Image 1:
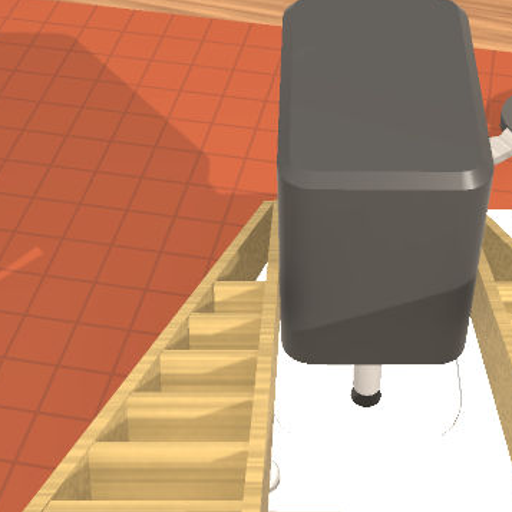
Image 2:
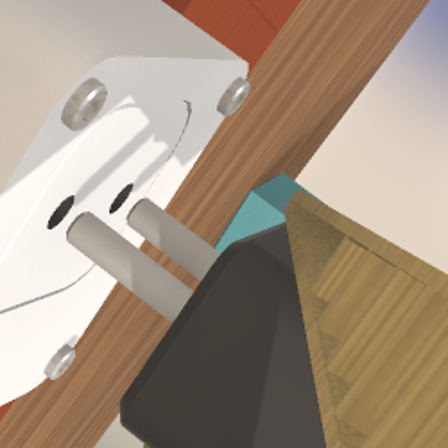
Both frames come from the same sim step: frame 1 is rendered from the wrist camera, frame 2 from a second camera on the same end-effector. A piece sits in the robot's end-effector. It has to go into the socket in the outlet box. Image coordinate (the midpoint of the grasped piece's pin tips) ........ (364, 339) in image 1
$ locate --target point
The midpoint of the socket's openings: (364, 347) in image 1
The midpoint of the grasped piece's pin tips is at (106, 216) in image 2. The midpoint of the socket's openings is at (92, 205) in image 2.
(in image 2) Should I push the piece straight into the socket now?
Yes. It's lined up and straight, so push it straight in.
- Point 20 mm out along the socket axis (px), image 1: (368, 266)
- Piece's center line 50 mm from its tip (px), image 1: (379, 102)
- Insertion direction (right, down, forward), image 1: [-0.02, 0.72, 0.69]
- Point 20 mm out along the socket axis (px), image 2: (219, 302)
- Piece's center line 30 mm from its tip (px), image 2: (299, 364)
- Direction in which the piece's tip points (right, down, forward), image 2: [-0.78, -0.60, 0.17]
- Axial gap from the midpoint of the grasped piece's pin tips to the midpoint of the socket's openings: 2.3 mm
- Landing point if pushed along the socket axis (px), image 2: (92, 205)
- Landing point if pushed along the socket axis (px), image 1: (364, 347)
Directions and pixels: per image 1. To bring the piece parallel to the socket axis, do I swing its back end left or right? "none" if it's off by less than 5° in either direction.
none
